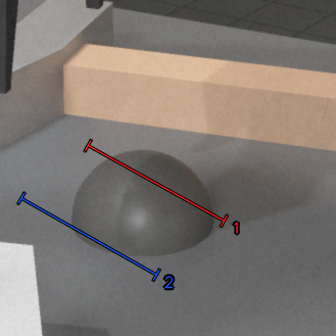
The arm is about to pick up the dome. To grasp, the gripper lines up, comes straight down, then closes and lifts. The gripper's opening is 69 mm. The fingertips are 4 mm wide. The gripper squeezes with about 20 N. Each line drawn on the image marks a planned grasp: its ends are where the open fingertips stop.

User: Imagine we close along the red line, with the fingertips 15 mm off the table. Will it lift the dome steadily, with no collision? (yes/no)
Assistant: no
